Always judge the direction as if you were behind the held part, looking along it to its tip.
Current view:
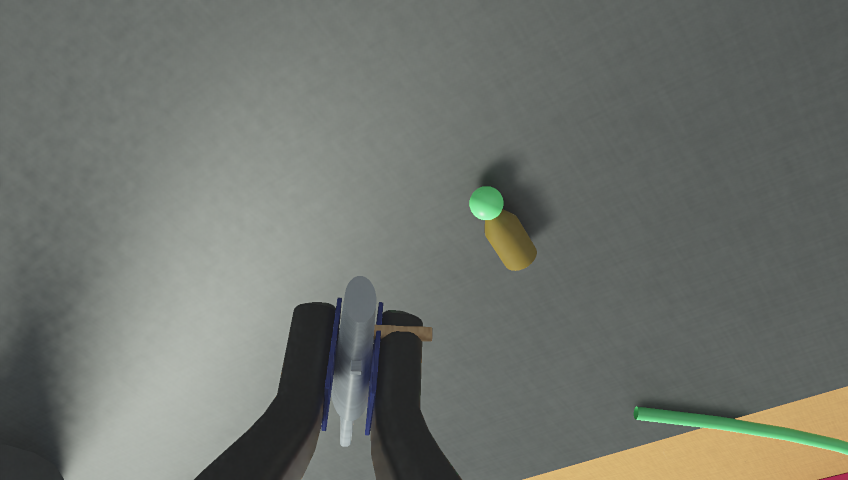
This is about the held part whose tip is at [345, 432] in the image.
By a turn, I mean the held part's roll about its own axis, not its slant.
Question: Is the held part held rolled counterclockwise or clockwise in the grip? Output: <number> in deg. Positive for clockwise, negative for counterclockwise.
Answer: -5

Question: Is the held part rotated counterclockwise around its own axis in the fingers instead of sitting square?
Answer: yes
